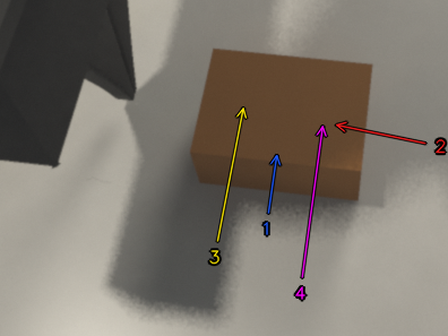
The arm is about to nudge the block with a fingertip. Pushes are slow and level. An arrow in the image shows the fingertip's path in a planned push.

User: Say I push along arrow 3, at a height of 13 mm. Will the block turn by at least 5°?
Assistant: Yes

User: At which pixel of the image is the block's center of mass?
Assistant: (285, 124)

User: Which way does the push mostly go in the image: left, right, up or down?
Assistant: up
